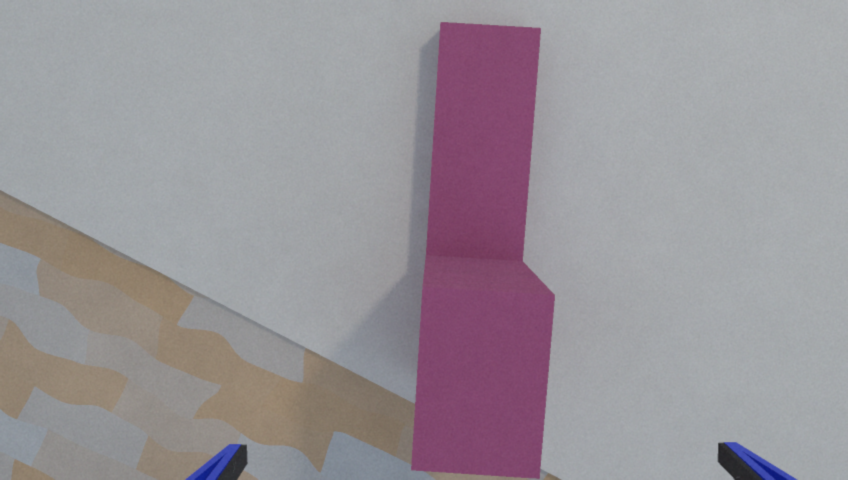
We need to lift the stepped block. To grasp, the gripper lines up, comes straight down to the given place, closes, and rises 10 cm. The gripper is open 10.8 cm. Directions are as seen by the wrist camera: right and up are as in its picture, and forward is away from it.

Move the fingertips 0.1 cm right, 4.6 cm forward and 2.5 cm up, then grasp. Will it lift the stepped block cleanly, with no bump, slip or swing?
Yes

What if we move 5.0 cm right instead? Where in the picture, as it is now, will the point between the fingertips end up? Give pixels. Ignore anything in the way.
(697, 452)

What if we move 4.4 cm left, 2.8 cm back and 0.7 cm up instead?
(262, 462)

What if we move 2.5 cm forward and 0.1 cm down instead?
(473, 428)

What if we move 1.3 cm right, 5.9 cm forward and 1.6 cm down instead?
(506, 442)
